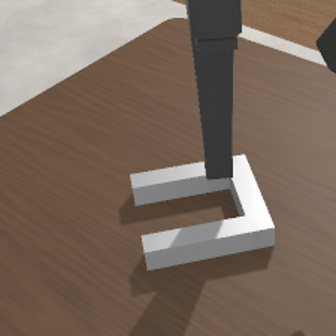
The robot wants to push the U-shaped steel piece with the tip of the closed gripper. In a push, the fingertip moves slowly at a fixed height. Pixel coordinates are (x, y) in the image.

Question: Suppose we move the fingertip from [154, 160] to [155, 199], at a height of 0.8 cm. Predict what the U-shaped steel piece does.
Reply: It slides, and turns counterclockwise by about 20° (seen from above).
